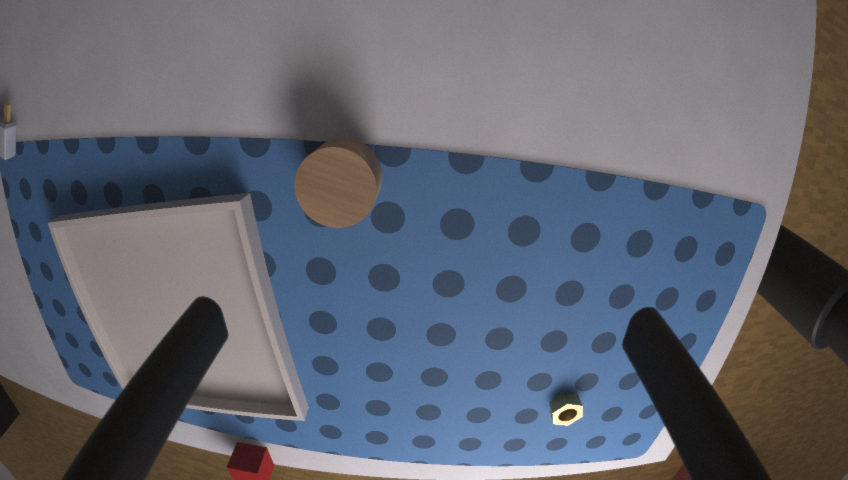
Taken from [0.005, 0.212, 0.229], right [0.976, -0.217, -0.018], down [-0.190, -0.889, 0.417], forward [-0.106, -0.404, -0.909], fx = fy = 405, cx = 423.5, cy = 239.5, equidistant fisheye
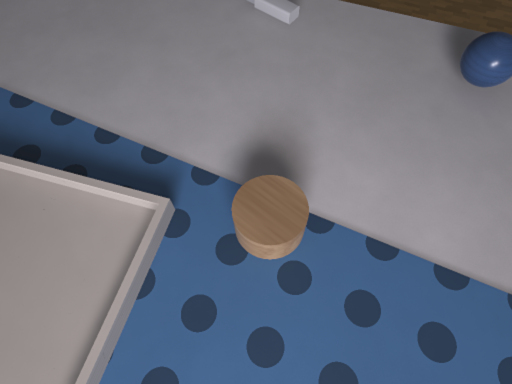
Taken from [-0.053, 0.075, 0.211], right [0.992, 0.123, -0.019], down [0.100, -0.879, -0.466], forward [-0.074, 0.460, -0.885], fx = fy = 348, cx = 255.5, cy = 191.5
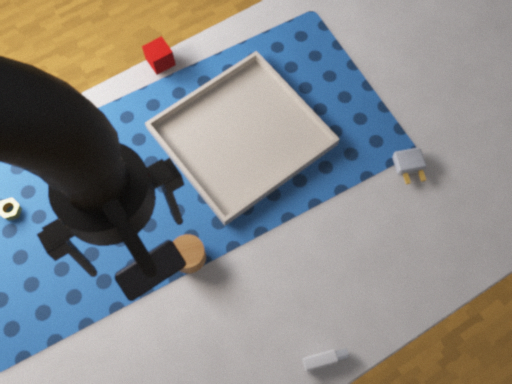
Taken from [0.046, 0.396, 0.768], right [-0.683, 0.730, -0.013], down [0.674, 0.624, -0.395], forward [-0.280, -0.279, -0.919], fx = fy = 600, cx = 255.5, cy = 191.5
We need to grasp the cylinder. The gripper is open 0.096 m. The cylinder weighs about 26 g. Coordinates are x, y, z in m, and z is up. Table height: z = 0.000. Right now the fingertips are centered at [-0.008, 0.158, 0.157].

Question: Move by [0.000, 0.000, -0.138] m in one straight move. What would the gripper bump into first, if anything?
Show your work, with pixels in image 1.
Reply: Path of the gripper's tip: [425, 332] to [429, 170]
Height above the table: 0.157 m to 0.019 m
After 0.132 m, a finger hits the cylinder at [323, 177].
Answer: The cylinder

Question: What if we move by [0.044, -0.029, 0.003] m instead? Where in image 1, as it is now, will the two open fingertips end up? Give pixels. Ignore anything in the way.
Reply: [432, 396] and [743, 371]

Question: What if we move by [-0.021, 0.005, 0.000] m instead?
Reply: [157, 312] and [541, 332]

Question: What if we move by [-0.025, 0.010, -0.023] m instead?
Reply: [182, 257] and [506, 268]

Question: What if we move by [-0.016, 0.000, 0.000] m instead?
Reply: [178, 326] and [561, 345]

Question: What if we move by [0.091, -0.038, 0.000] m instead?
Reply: [612, 377] and [821, 345]

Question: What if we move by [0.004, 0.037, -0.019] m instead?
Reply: [215, 151] and [607, 157]

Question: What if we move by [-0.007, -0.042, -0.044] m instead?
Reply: [306, 345] and [557, 350]
